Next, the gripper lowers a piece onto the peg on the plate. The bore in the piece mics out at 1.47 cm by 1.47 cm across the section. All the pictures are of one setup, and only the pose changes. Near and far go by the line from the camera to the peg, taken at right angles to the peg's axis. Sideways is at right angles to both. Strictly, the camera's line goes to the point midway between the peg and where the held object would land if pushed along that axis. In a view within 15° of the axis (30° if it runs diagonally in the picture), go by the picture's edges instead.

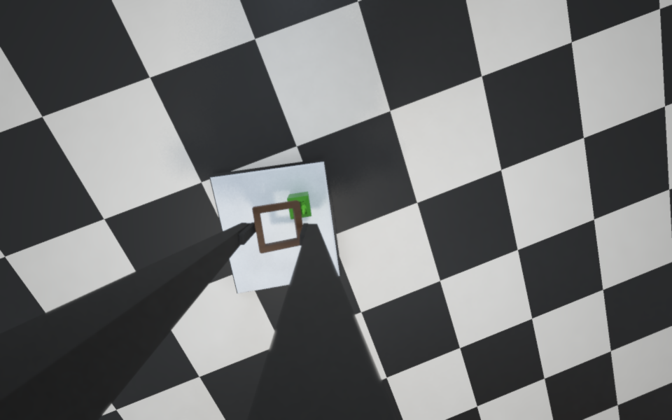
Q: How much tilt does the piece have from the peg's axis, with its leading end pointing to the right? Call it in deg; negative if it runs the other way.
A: -13

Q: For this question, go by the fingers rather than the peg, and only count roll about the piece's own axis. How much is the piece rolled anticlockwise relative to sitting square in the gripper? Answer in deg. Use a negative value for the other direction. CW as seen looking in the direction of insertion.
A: 8

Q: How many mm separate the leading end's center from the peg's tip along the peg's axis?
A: Hard to tell when looking along the axis: about 0 to 7 mm. A look from the side would help.

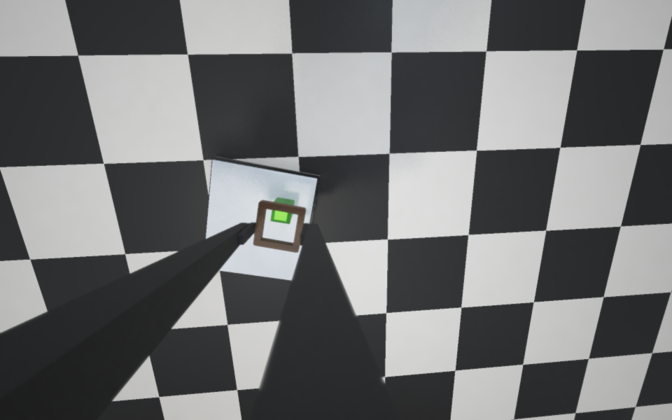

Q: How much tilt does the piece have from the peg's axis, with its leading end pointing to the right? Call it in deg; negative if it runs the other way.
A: 2

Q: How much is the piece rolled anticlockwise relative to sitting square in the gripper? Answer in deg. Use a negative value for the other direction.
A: -10

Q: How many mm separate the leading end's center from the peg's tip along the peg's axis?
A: 15.5 mm

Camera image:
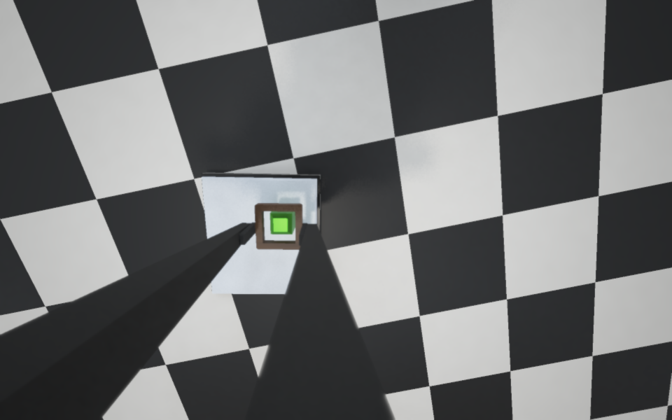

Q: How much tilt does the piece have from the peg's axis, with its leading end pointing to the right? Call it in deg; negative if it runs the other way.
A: 0

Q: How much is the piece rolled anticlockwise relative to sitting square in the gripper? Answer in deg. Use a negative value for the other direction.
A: 0

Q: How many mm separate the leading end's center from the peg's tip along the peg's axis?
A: 0.1 mm

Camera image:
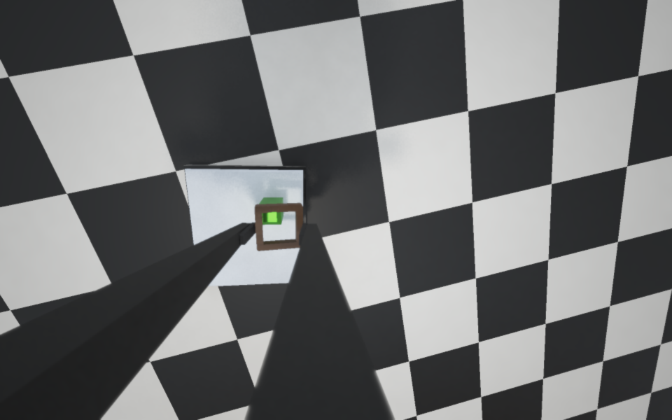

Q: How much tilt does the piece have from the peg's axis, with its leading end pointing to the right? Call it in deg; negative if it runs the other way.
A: -8

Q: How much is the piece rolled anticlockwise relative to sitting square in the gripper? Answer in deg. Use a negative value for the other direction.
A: 0

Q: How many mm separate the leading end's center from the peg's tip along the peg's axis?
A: 4.6 mm

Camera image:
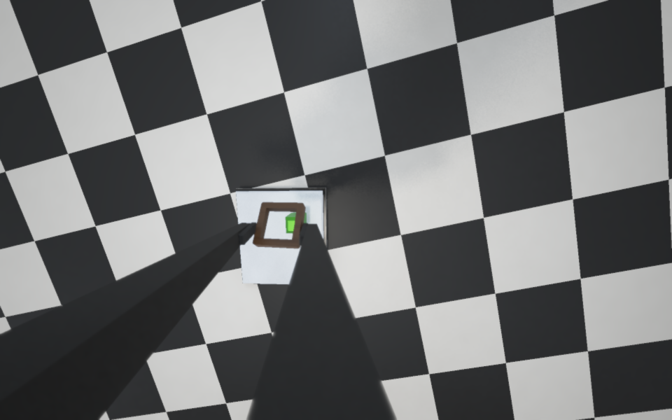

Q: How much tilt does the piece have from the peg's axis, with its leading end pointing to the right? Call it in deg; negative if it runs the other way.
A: 5

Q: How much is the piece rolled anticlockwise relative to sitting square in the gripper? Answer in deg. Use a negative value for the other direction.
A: -5

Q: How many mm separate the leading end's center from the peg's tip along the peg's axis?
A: 34.8 mm

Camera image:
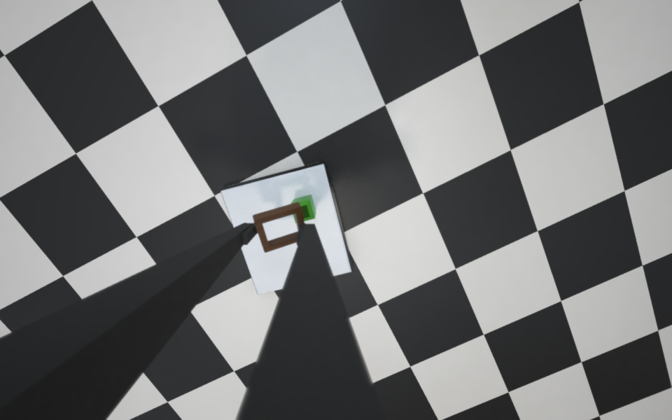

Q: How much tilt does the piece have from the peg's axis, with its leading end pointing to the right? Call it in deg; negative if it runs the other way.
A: -32

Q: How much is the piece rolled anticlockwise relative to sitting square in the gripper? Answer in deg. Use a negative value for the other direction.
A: 5

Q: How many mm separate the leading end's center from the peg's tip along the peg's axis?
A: Hard to tell when looking along the axis: about 0 to 14 mm. A look from the side would help.

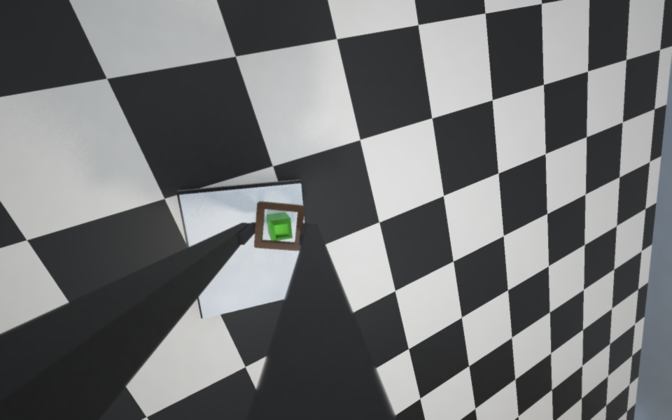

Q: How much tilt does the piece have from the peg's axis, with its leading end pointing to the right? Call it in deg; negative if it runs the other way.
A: 10

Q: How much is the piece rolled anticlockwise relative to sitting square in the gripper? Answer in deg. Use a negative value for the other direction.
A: -5

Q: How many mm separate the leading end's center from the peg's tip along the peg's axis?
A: 3.4 mm

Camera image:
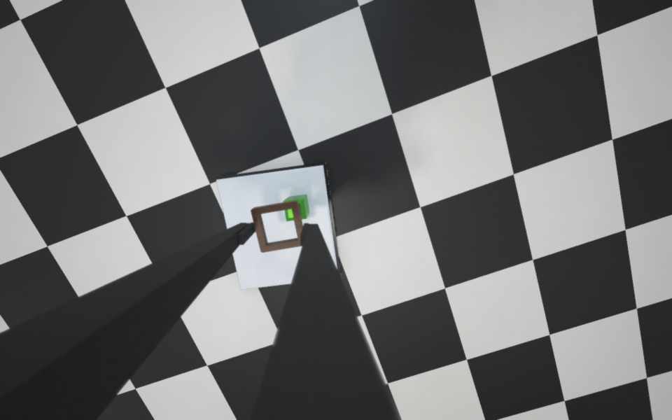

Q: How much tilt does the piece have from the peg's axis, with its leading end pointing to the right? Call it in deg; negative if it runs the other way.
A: -2

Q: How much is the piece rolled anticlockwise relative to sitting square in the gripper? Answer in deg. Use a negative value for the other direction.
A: 11

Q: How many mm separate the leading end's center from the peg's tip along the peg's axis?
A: Hard to tell when looking along the axis: about 0 to 11 mm. A look from the side would help.
